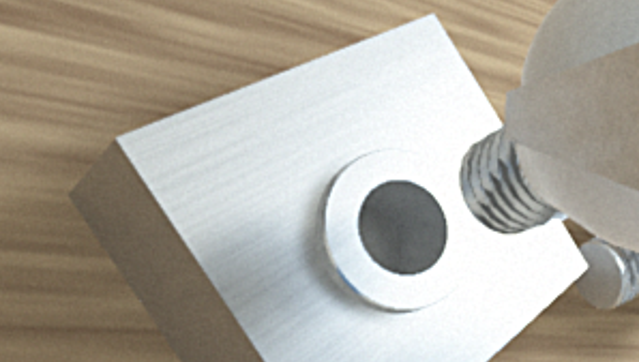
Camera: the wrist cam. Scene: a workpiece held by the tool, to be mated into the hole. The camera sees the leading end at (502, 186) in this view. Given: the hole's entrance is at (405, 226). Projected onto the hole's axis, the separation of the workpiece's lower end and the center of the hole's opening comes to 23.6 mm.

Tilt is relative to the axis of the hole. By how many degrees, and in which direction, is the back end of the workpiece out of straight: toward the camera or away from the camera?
2.9°, toward the camera
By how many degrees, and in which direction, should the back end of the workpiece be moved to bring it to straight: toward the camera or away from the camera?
2.9°, away from the camera
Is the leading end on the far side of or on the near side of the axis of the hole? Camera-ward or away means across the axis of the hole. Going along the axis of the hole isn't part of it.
far side
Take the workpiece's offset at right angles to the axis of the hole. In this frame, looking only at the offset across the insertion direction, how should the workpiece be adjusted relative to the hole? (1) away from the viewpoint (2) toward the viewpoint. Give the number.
2
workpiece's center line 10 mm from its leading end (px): (538, 168)
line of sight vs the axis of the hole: 32.4°
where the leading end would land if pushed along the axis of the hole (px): (424, 223)
